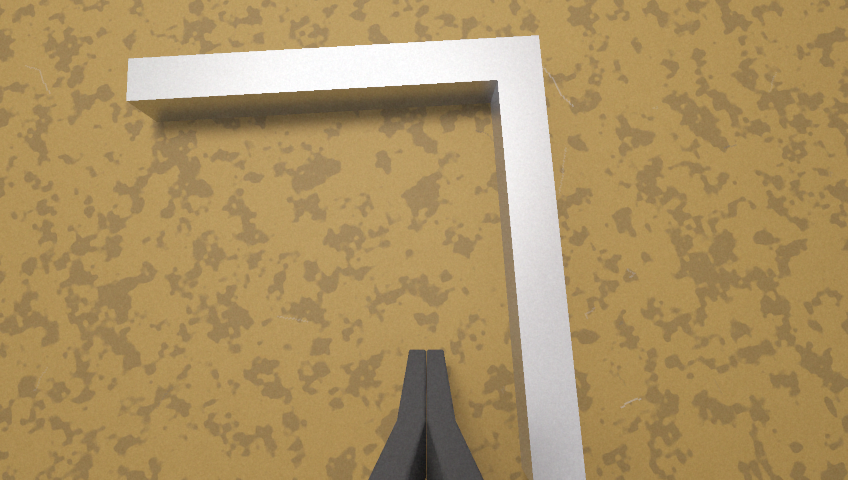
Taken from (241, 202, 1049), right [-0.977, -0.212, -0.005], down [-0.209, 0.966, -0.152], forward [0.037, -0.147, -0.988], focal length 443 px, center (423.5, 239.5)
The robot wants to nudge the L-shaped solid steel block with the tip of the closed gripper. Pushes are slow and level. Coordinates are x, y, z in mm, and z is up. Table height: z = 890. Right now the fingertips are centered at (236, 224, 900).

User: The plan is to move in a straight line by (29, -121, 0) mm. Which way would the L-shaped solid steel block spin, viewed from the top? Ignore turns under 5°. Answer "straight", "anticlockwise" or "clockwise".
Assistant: straight

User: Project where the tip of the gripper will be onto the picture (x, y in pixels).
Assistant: (418, 28)
